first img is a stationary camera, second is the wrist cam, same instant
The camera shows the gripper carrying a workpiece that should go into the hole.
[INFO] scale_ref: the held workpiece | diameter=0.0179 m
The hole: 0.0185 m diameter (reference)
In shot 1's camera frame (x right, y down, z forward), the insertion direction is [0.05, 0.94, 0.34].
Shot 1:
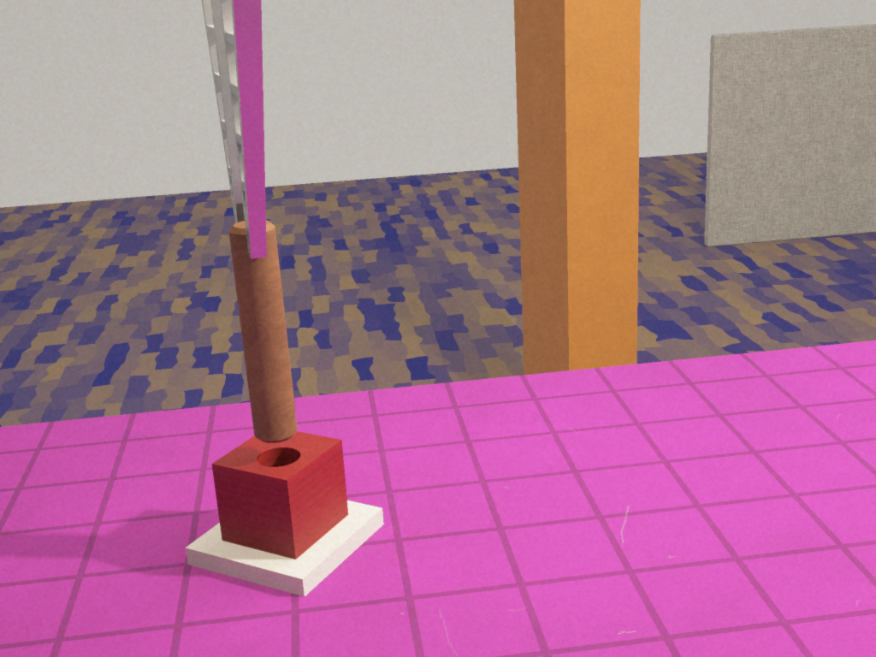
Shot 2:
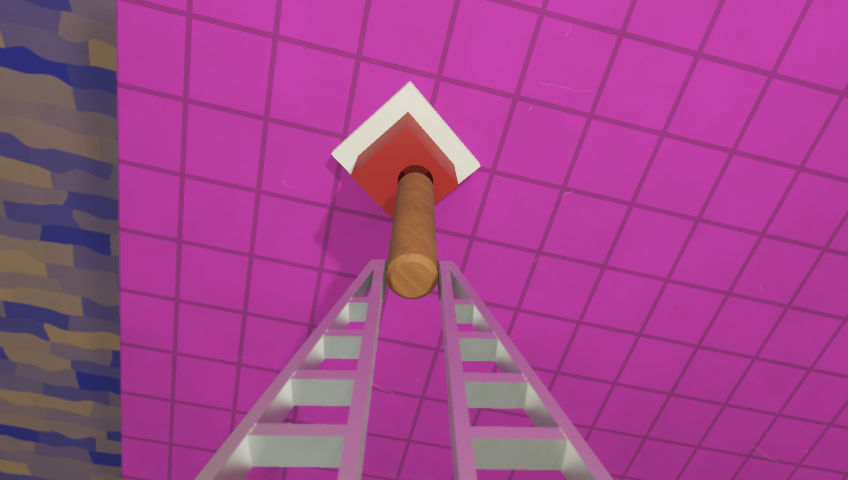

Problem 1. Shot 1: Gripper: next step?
It's lined up and straight, so slide it straight in.
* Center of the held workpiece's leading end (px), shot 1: [276, 436]
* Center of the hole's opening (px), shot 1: [278, 457]
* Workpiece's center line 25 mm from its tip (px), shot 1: [269, 380]
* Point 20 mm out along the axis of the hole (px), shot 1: [273, 413]
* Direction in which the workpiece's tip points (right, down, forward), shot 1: [0.06, 0.94, 0.33]
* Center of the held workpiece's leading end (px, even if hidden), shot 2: [415, 188]
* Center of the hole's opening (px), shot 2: [415, 182]
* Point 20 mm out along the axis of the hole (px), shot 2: [415, 195]
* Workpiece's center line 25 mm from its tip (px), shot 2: [414, 207]
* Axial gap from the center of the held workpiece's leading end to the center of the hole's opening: 9.8 mm
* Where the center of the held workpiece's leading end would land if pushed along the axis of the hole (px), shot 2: [415, 182]
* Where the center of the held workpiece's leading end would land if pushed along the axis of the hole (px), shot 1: [278, 457]
